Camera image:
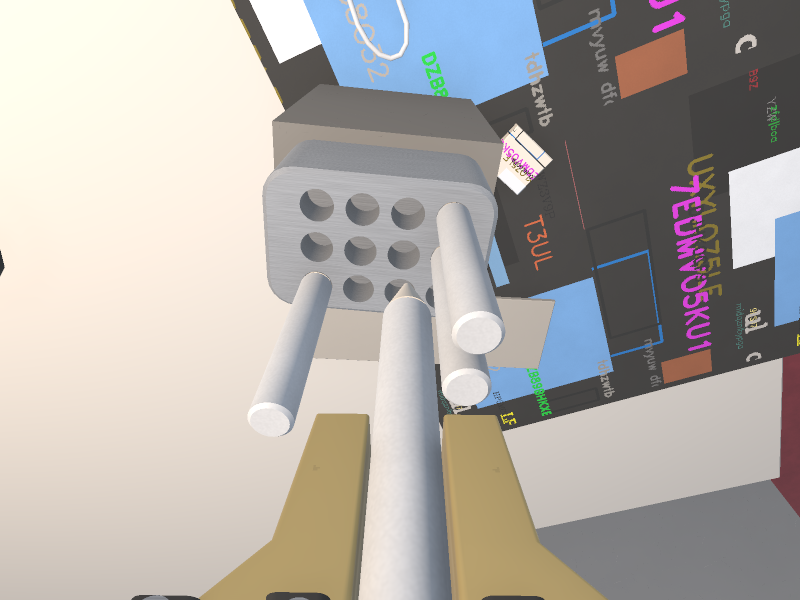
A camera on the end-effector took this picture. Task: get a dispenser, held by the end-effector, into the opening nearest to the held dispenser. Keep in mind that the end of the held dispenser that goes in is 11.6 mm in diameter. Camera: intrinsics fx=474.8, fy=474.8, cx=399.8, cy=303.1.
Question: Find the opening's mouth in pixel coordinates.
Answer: [408, 214]
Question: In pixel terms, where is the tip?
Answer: [407, 286]
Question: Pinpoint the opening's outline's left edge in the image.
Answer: [391, 214]
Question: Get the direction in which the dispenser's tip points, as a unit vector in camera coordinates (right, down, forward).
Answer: [0.02, -0.52, 0.85]
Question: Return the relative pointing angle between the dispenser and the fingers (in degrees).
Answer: 0
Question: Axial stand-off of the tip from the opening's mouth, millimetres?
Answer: 44.5 mm
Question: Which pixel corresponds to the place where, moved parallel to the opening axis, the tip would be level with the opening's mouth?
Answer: [407, 226]
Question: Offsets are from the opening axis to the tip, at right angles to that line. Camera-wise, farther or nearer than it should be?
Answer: Farther
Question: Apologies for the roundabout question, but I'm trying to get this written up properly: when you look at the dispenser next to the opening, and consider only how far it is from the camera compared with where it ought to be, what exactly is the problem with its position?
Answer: It's too far from the camera
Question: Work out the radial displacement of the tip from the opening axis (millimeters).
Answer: 4.6
